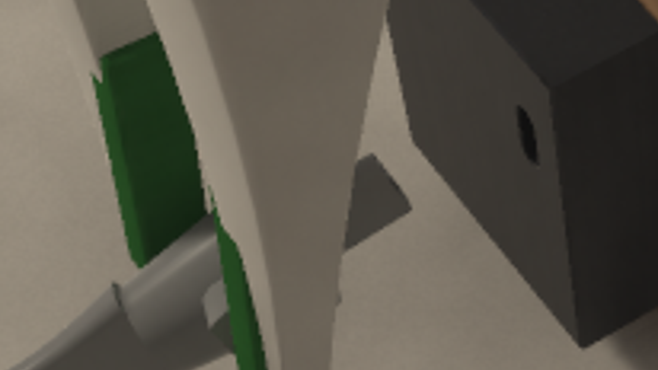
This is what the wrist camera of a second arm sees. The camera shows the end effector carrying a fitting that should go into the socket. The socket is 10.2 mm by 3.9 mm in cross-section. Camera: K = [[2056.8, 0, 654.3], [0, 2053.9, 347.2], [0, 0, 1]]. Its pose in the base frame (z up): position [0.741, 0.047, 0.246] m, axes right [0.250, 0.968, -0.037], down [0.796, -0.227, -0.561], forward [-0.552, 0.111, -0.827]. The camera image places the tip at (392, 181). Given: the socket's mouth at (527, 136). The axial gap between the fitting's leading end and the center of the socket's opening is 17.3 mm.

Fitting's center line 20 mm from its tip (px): (257, 265)
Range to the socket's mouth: 25.9 cm
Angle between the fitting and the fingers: 116 degrees
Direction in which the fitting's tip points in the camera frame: [0.85, -0.52, -0.08]
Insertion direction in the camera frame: [0.83, -0.48, 0.29]
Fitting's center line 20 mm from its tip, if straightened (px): (249, 257)
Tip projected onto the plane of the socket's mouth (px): (510, 118)

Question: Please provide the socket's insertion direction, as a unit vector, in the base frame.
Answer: [-0.34, 0.94, 0.00]

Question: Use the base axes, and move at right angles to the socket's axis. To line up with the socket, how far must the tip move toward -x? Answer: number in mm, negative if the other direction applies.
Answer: -3.7

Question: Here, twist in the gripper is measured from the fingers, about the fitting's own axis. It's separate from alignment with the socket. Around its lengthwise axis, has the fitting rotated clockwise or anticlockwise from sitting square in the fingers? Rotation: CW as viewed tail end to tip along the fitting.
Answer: Anticlockwise

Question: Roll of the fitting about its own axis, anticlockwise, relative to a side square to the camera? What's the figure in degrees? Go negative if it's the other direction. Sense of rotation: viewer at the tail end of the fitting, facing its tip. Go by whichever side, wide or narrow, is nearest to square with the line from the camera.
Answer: -35

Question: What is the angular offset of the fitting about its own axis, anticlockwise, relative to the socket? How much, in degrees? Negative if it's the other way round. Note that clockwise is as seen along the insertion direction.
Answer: 17

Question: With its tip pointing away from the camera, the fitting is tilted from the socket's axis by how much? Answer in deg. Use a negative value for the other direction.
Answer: -21

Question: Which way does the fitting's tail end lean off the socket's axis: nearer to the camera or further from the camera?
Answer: Further

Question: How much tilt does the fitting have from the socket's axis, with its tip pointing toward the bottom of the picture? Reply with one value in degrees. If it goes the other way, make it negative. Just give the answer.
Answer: -4

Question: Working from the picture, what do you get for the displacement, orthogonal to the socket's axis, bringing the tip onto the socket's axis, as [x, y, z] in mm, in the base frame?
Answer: [3.7, 1.3, 0.3]

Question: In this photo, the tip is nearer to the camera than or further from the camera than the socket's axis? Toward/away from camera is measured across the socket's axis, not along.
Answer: Further

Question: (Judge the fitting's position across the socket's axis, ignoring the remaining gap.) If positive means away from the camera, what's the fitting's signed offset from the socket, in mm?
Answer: +2.6 mm

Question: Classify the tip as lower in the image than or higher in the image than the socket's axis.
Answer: Higher

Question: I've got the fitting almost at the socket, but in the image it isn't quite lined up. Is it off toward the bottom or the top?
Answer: top
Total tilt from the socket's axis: 21 degrees
